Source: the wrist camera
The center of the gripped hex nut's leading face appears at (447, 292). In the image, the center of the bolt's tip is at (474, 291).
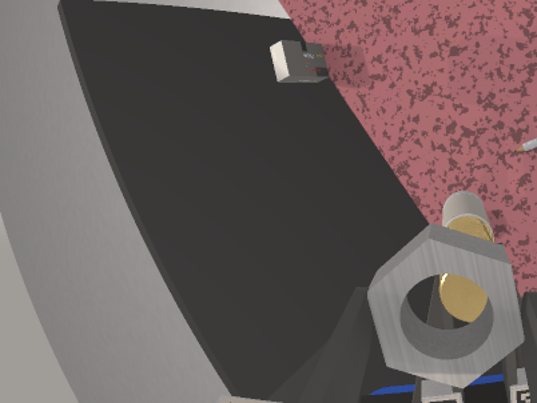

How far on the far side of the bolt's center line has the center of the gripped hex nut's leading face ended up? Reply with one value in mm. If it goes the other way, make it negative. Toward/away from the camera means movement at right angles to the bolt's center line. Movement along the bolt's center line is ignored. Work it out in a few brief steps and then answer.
Leading end at (447, 292), bolt at (474, 291)
Gap along the axis ≈ 14.3 mm
Pushed straight on, it lands at (447, 277)
Its miss has a component of 15.4 px to the near side
Scale that way ≈ 2.84 px/mm
Offset = 15.4 / 2.84 = 5.4 mm
Answer: -5.4
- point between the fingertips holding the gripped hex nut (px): (447, 309)
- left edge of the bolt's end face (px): (441, 293)
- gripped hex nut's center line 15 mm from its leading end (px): (446, 310)
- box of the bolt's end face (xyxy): [441, 260, 506, 321]
